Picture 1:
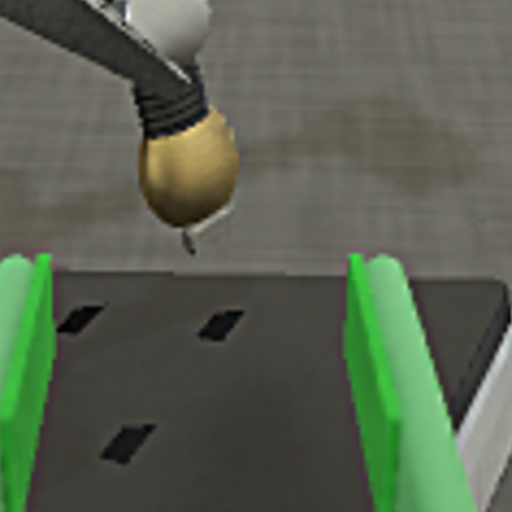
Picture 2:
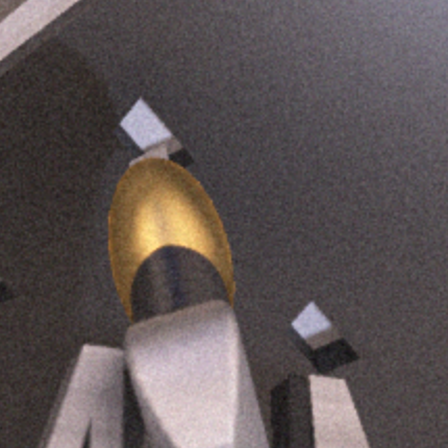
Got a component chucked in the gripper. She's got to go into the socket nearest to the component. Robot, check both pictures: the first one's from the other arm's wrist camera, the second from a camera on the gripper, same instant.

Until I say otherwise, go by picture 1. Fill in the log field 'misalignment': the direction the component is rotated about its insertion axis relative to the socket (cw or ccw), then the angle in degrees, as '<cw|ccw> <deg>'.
cw 24

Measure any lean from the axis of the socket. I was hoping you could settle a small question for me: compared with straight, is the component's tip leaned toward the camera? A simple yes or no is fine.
No

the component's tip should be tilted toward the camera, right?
yes

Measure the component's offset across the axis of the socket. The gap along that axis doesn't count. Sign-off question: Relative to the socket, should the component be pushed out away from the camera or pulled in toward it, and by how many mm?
In toward the camera, 0.8 mm

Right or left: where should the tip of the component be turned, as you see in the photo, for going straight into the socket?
left

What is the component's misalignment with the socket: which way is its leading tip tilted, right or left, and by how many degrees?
Right, 2 degrees

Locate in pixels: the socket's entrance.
(219, 325)

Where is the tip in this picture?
(209, 243)

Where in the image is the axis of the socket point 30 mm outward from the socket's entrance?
(186, 179)

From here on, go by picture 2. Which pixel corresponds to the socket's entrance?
(151, 143)

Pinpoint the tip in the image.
(155, 184)

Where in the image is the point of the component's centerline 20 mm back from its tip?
(174, 276)

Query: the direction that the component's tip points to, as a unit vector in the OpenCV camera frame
[-0.14, -0.29, 0.95]

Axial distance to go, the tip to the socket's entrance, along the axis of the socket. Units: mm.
16.5 mm

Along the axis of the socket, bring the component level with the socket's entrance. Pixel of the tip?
(149, 132)

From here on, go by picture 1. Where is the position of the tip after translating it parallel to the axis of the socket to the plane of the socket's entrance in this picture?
(227, 321)

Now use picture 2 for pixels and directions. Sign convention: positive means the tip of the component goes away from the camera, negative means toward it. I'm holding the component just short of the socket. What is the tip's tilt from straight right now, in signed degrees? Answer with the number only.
-4

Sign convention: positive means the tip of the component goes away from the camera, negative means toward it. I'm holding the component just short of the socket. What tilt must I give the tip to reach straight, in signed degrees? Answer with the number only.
4
